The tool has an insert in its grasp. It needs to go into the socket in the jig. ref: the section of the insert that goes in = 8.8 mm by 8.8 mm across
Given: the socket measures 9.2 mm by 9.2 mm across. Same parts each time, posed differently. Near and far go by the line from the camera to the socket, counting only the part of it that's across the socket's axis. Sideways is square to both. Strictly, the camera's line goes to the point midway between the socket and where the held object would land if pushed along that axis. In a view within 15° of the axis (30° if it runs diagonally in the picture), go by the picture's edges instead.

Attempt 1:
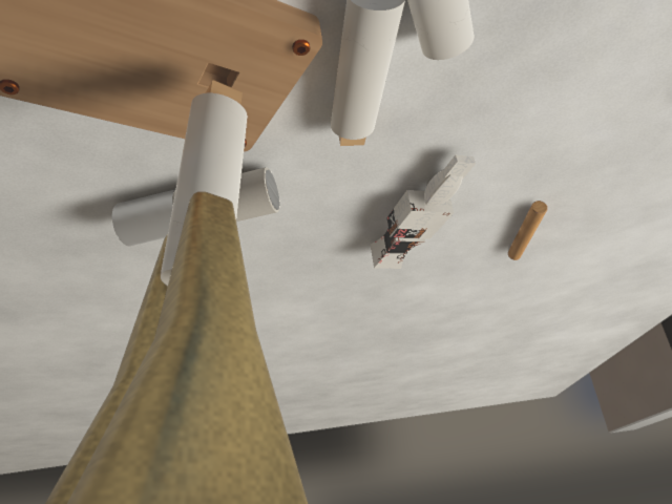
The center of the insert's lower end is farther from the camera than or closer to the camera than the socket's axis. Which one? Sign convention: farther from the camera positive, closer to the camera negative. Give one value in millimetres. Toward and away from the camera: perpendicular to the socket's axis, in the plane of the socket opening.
-4.4

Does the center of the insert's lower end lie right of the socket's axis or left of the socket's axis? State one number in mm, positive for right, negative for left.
0.7

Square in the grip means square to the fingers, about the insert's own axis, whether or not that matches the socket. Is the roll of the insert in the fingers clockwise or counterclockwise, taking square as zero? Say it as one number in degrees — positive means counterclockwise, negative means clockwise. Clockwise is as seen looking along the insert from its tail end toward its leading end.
0

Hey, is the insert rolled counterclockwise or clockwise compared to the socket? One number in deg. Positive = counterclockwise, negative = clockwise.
-1

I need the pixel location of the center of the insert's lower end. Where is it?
(221, 95)

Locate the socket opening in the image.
(218, 78)

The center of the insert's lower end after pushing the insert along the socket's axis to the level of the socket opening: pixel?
(220, 67)

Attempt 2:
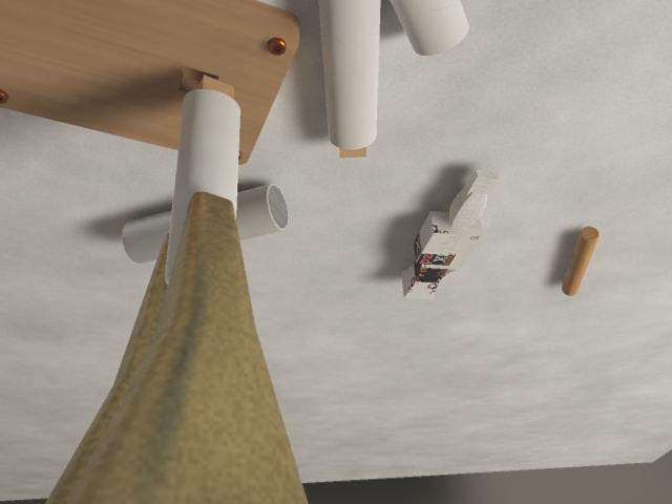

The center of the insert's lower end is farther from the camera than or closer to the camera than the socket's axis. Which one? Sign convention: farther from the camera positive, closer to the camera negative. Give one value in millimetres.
-3.7

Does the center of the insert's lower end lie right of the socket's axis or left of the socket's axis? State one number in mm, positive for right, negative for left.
4.4

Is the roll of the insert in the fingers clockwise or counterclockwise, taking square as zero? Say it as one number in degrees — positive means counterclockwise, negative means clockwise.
0

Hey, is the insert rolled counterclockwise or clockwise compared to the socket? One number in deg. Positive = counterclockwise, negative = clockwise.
-9

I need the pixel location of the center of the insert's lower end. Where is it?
(213, 90)

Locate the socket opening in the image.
(198, 83)

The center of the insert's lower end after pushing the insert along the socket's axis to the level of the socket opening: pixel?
(215, 77)

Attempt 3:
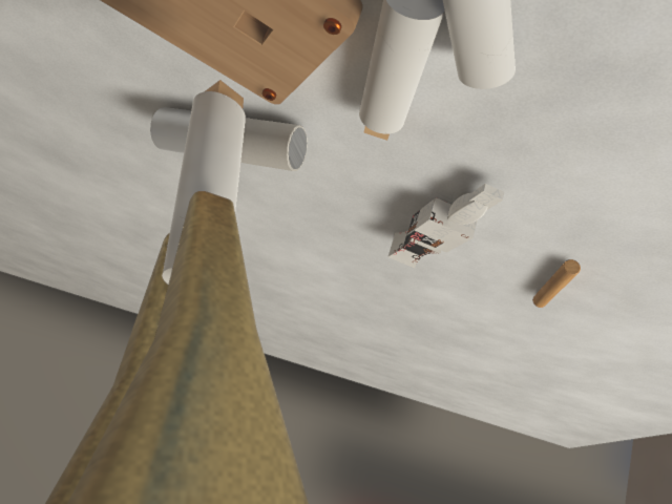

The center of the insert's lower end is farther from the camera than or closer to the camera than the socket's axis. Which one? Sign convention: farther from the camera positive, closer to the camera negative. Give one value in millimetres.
0.0

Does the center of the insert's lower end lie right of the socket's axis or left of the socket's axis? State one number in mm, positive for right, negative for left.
0.0

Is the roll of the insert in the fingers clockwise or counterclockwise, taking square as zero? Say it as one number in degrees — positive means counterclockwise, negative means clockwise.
-19

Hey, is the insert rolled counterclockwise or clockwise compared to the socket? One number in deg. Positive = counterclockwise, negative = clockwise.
-19

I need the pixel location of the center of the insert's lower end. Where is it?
(221, 95)

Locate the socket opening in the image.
(252, 28)

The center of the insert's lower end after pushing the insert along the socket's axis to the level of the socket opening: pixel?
(253, 28)

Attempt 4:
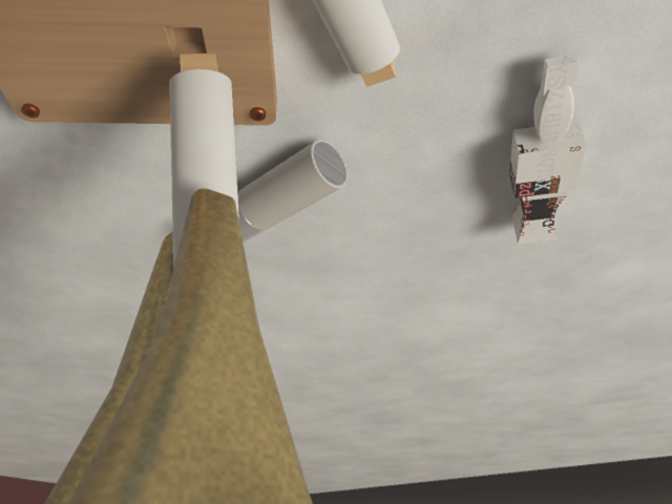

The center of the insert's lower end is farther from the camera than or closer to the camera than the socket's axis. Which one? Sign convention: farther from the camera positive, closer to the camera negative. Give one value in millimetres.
-1.7

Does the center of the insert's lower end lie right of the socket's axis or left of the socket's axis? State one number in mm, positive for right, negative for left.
4.3

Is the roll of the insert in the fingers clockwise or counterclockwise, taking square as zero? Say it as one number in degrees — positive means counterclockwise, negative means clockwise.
28

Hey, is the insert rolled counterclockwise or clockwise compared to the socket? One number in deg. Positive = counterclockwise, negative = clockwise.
-3

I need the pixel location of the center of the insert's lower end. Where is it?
(200, 63)

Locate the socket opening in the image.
(186, 42)

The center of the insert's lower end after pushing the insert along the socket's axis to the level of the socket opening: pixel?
(203, 42)

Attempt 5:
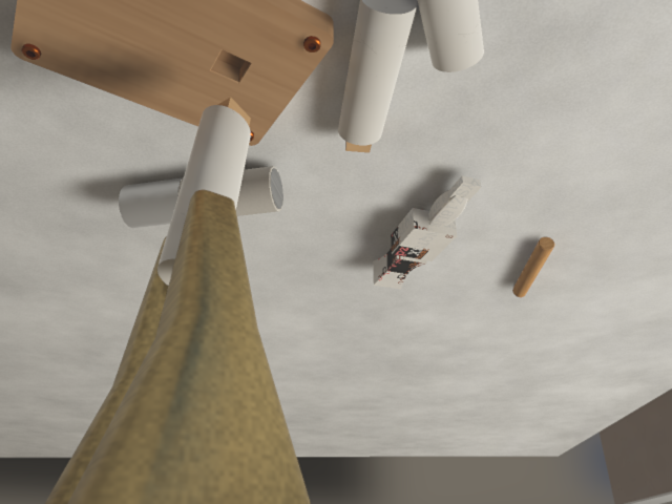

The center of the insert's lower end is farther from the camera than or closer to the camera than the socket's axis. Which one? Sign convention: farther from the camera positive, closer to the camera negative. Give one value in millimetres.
0.4

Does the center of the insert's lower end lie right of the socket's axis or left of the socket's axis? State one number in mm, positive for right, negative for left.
1.6

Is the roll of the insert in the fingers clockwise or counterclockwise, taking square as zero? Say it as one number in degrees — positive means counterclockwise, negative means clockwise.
-25

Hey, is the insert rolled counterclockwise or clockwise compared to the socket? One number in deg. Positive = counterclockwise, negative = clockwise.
-25

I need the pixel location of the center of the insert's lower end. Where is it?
(229, 113)

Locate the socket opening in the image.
(230, 67)

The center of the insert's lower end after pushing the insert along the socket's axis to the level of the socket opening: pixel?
(235, 69)

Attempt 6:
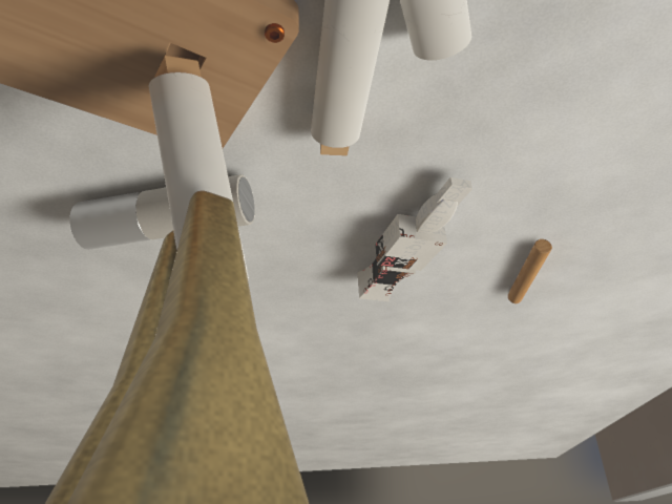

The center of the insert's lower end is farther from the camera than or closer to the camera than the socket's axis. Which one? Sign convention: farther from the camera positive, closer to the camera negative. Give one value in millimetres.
-0.4

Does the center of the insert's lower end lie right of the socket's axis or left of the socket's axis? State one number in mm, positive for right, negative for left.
-1.4

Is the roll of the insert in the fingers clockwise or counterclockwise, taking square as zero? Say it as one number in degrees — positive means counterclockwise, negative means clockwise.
1

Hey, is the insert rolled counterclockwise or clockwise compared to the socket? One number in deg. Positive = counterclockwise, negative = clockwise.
0

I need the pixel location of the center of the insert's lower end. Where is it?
(175, 67)

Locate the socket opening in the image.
(182, 63)

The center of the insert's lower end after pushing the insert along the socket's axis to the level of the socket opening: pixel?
(176, 60)

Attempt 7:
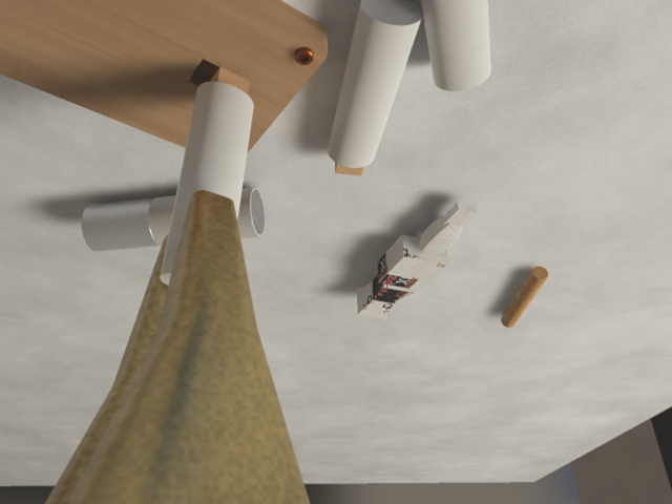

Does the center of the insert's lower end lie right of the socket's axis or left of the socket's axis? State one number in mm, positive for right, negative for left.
4.7

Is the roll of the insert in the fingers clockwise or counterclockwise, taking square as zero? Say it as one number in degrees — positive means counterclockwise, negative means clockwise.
-3

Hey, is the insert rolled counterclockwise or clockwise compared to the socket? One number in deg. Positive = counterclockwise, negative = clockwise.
0

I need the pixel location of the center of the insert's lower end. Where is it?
(228, 82)

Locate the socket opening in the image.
(211, 78)

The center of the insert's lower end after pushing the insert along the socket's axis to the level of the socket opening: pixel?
(229, 79)

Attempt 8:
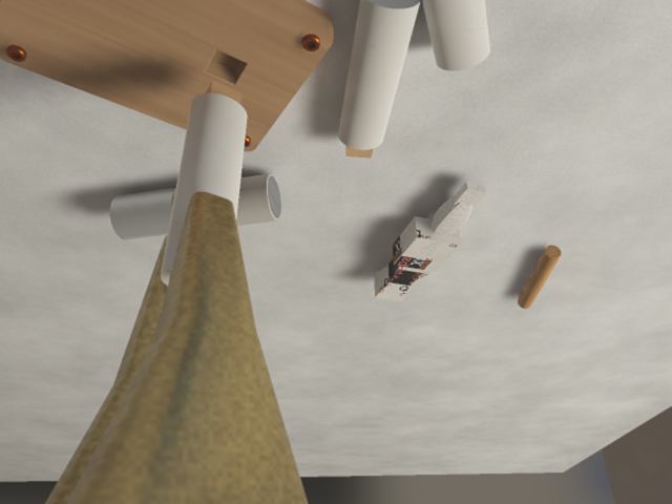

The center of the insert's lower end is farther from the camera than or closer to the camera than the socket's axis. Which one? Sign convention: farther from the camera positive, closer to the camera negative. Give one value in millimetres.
0.0

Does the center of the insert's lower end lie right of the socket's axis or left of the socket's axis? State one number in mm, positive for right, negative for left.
0.0

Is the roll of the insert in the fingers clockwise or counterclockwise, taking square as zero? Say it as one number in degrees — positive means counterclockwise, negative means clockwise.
0

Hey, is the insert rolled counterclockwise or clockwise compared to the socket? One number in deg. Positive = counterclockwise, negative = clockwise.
0

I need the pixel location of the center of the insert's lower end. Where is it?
(221, 95)

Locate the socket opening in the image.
(225, 68)

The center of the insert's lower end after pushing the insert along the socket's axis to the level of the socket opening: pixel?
(225, 68)
